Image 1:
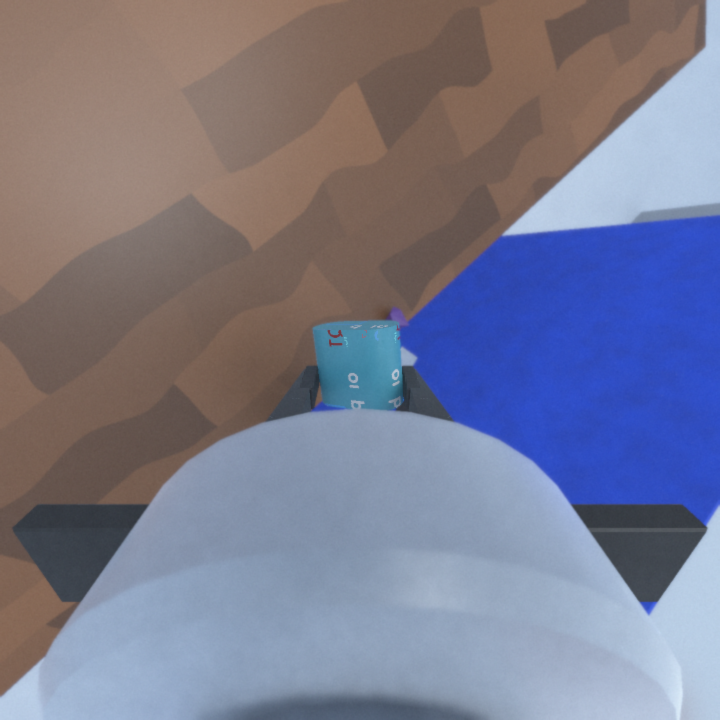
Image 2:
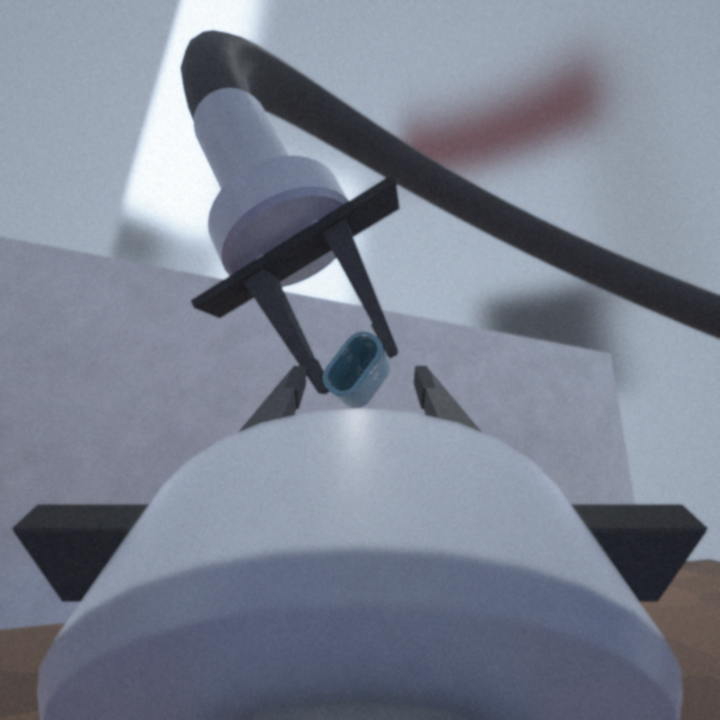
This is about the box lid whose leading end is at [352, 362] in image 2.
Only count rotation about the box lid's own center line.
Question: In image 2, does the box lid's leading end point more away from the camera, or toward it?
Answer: toward
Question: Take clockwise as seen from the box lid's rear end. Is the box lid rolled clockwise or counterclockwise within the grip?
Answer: clockwise
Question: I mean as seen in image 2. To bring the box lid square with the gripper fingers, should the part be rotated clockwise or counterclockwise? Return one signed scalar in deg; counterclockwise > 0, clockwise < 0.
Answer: -28
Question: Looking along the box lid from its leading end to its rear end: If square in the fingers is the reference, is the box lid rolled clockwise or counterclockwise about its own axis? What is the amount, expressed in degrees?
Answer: counterclockwise, 28°
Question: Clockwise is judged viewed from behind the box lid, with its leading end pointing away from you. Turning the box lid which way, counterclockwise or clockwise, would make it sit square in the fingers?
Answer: counterclockwise
